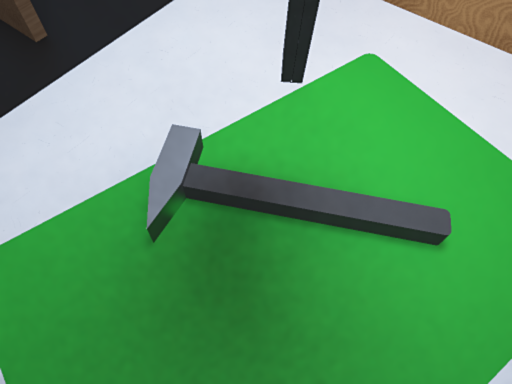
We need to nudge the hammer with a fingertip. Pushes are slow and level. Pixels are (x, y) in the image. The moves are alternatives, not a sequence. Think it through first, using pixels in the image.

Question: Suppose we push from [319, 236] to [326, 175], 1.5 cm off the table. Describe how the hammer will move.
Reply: Center of mass: [191, 176]
Looking along the push, its line passes 11.3 cm right of the center of mass.
Pushing on the right turns it counterclockwise.
Answer: It slides, and turns counterclockwise by about 20° (seen from above).

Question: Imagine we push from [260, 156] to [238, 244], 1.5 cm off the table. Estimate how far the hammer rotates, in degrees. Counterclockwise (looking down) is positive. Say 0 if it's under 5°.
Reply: Center of mass: [191, 176]
Looking along the push, its line passes 5.4 cm left of the center of mass.
Pushing on the left turns it clockwise.
Answer: -50

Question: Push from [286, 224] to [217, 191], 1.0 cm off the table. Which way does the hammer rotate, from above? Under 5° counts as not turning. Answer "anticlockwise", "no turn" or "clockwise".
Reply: Center of mass: [191, 176]
Looking along the push, its line passes 0.1 cm left of the center of mass.
The fingertip meets that side 74° from head-on, so it slides along it, and the force ends up right of the center of mass.
That turns it counterclockwise.
Answer: anticlockwise
